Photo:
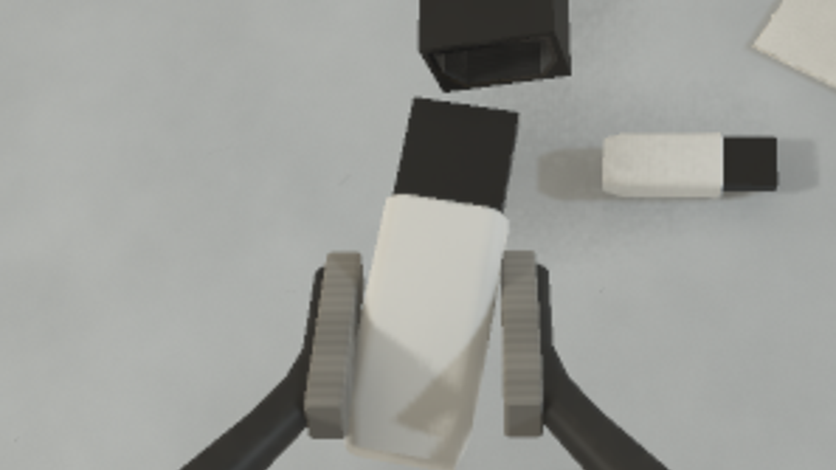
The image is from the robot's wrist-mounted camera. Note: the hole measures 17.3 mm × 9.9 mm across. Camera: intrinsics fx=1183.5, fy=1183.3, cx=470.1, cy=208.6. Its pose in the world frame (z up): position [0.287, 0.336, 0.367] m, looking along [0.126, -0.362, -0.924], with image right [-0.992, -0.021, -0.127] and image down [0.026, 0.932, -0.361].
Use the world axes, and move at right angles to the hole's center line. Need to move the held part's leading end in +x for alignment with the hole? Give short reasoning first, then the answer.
Move right ≈ 4.7 mm, along [-0.99, -0.03, -0.11]
Move away from the camera ≈ -8.5 mm, along [0.11, 0.04, -0.99]
x: 4.7 × -0.99 + -8.5 × 0.11 = -5.6 mm
=> No
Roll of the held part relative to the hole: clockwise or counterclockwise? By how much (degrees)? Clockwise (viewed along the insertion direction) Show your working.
Across its tip, its midline runs from [415, 108] to [518, 124]
Matched to the hole, that would run from [418, 114] to [517, 118]
So it's rolled about 14° clockwise
=> Clockwise, 14°
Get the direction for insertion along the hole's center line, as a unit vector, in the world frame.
[0.03, -1.00, -0.04]
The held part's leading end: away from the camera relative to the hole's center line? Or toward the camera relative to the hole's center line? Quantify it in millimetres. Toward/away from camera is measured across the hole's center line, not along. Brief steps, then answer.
Tip at [467, 116], hole at [496, 63]
Gap along the axis ≈ 4.7 mm
Pushed straight in, it lands at [467, 90]
Its miss has a component of 26.9 px away from the camera
Scale that way ≈ 3.16 px/mm
Offset = 26.9 / 3.16 = 8.5 mm
=> Away, 8.5 mm
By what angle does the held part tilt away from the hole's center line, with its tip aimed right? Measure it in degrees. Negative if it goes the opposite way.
10
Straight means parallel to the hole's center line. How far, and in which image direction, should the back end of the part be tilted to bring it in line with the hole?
10° to the right
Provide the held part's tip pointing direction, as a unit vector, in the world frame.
[-0.15, -0.99, 0.00]
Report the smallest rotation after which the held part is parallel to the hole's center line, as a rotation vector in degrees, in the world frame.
[2, 0, 11]
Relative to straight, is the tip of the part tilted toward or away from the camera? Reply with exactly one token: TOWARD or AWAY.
TOWARD
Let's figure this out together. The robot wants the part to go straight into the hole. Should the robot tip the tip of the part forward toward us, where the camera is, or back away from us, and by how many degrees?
Back away from us, 3 degrees.
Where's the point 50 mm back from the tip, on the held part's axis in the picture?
[407, 423]
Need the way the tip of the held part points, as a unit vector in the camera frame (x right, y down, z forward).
[0.17, -0.93, 0.34]
